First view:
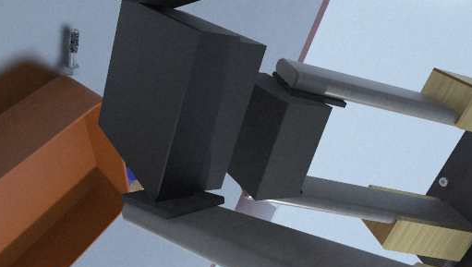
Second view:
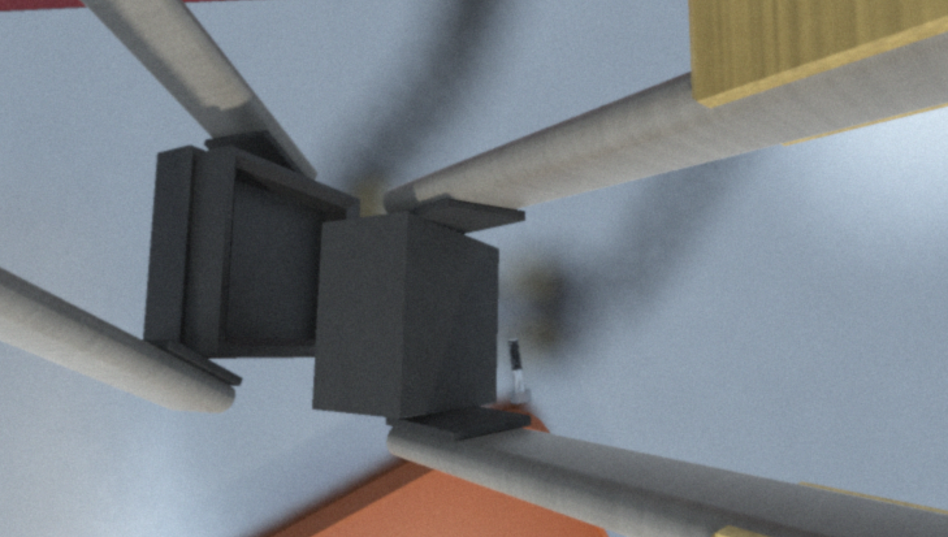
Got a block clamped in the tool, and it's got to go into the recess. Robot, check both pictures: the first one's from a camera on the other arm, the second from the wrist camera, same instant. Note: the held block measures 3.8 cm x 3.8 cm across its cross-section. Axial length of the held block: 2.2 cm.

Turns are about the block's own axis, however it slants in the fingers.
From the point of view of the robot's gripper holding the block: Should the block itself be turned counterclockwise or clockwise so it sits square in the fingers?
counterclockwise

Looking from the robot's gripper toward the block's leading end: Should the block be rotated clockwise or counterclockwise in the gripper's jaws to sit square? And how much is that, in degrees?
counterclockwise, 5 deg

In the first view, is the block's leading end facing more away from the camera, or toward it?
toward
